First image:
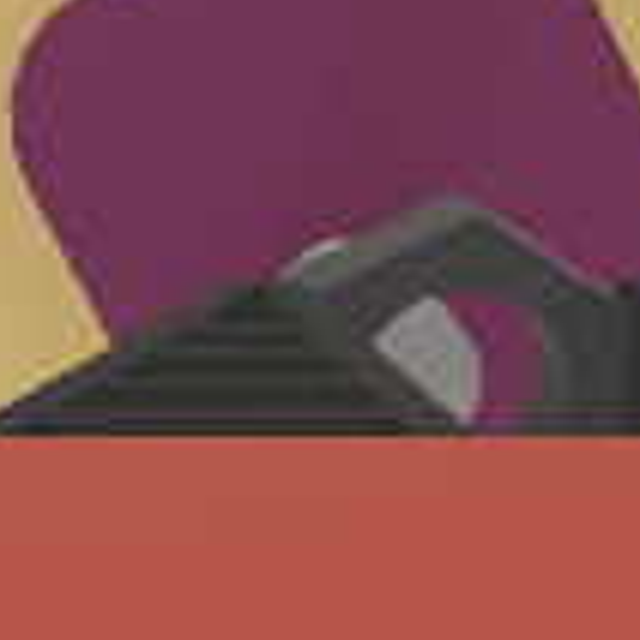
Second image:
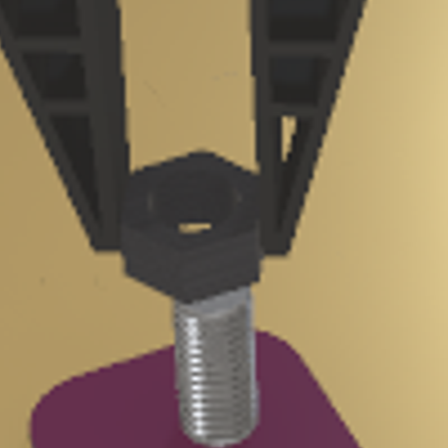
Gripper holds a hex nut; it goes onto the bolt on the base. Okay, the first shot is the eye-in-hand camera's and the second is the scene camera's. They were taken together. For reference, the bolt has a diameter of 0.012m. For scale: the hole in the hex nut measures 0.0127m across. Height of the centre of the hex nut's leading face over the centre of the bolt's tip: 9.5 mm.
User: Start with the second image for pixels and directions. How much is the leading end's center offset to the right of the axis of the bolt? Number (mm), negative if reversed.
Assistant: -2

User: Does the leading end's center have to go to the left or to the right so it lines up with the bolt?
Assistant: Right

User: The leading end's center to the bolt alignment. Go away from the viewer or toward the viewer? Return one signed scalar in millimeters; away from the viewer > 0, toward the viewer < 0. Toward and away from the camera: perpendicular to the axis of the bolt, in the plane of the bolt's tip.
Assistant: 3

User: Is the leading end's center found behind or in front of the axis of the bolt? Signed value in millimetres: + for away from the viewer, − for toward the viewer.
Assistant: -3
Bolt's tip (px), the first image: [395, 384]
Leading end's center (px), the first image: [438, 362]
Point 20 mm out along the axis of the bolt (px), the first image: [439, 449]
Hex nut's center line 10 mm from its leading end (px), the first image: [463, 394]
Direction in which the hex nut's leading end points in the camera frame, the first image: [0.00, -0.19, 0.98]
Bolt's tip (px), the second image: [211, 287]
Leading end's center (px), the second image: [196, 253]
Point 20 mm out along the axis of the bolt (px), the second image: [205, 182]
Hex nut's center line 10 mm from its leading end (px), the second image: [193, 200]
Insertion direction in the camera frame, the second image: [0.02, 0.75, 0.66]
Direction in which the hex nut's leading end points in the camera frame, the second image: [0.02, 0.75, 0.66]
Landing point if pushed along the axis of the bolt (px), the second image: [199, 302]
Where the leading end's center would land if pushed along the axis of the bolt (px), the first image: [417, 335]
